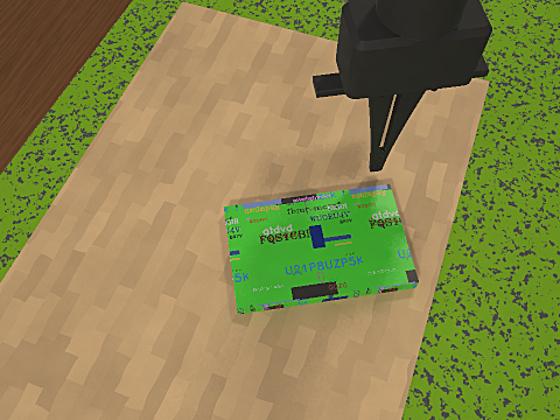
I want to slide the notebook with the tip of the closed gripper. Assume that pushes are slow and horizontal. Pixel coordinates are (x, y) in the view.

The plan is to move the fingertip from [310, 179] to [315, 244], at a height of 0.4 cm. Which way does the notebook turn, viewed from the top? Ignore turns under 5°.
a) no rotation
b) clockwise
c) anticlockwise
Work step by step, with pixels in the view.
In the view, it goes mostly down.
The center of mass is at [317, 246].
The push's line passes through the center of mass.
Pushing down, through the center of mass, slides it with almost no turn.
Answer: a
